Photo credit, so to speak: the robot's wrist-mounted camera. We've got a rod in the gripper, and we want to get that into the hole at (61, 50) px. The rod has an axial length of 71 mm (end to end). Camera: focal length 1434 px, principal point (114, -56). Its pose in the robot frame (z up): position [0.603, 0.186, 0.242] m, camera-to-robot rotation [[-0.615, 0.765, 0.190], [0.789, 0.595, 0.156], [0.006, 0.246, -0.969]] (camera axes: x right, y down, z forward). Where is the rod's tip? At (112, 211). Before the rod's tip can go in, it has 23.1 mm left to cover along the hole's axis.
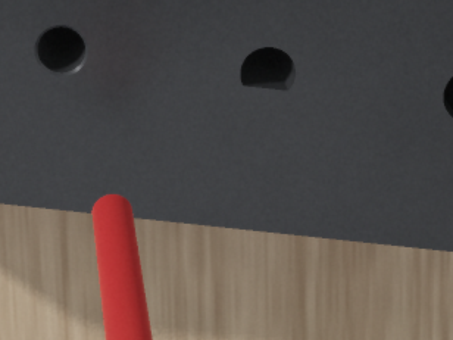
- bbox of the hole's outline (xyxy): [37, 27, 85, 73]
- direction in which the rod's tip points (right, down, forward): [-0.07, -0.34, 0.94]
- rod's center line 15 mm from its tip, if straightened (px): (112, 264)
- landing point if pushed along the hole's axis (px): (111, 145)
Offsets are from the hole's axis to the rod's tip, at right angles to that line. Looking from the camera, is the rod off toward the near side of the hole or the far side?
Far side
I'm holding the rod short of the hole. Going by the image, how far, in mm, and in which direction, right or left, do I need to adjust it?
7.8 mm, left
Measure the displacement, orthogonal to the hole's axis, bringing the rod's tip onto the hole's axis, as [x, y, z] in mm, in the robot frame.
[-7.1, -14.8, 0.0]
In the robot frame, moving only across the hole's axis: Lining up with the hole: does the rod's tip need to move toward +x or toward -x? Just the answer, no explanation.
-x
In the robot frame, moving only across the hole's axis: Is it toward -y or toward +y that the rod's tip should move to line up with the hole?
-y
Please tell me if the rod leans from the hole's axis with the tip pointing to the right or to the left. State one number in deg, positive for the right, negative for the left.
-4
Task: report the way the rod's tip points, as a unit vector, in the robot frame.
[-0.04, -0.11, -0.99]
